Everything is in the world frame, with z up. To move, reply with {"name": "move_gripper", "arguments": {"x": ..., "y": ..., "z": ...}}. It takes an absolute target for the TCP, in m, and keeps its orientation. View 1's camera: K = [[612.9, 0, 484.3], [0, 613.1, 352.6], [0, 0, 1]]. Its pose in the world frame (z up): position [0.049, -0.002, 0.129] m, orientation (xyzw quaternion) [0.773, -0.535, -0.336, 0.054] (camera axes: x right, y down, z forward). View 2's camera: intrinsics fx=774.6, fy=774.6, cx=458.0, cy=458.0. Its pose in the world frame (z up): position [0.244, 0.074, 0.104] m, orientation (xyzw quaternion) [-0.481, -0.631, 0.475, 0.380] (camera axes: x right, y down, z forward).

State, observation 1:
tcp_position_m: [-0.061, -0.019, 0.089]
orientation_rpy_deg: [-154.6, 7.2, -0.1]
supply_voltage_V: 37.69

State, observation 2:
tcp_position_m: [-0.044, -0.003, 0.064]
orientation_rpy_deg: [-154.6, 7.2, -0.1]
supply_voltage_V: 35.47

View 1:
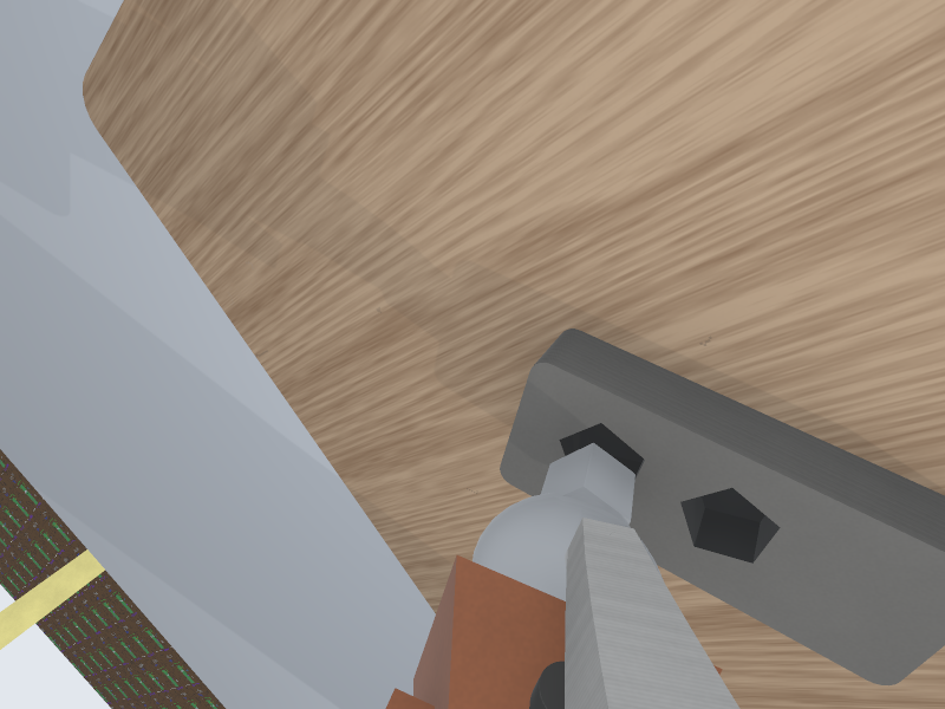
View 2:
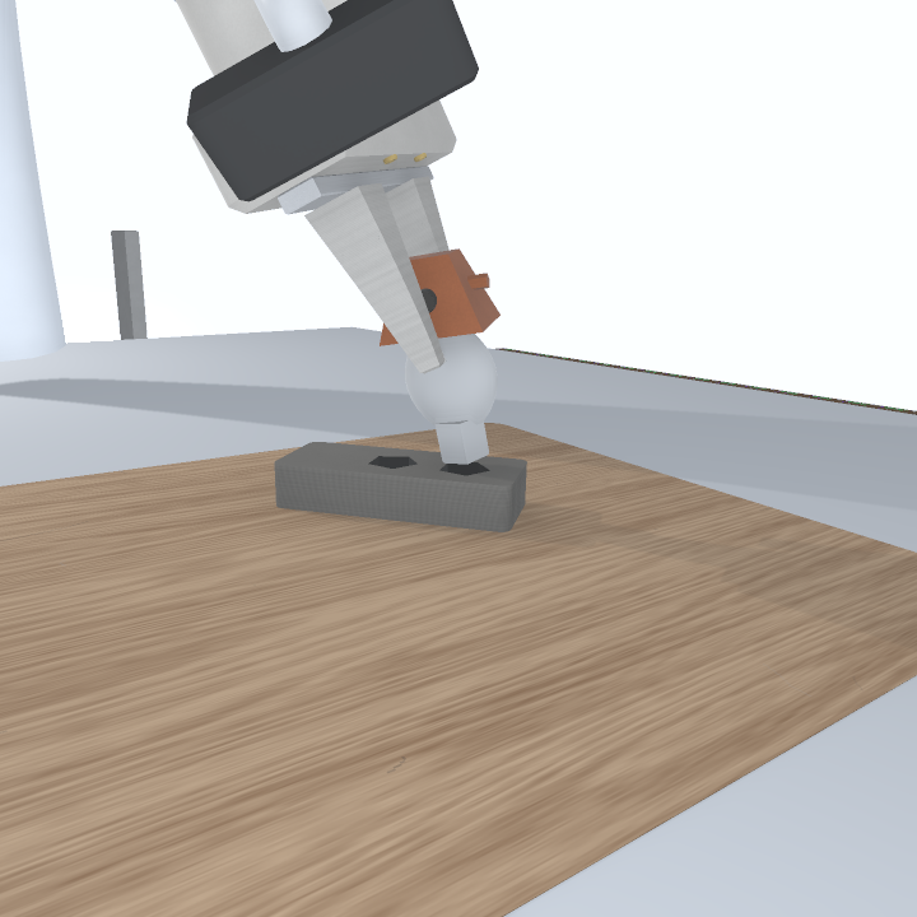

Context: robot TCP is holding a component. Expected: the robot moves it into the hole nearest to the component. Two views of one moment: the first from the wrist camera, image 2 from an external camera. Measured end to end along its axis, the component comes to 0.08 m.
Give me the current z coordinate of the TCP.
0.064
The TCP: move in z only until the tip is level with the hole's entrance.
{"name": "move_gripper", "arguments": {"x": -0.044, "y": -0.003, "z": 0.060}}
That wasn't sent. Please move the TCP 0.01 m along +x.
{"name": "move_gripper", "arguments": {"x": -0.034, "y": -0.003, "z": 0.064}}
